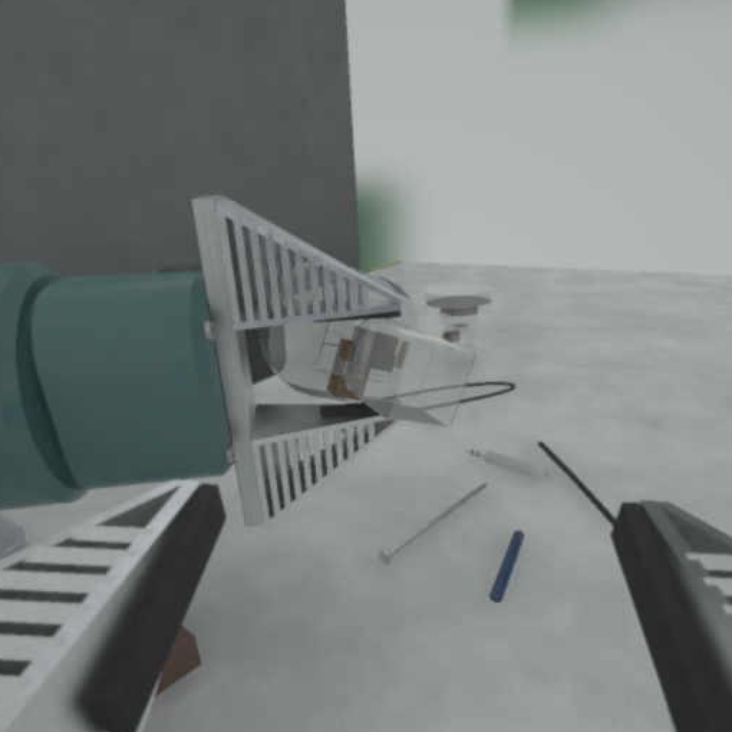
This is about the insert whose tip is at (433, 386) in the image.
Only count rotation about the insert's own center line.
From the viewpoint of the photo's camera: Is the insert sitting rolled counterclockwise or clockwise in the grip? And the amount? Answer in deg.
clockwise, 21 degrees
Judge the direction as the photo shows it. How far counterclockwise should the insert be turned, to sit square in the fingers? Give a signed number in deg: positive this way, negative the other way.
21
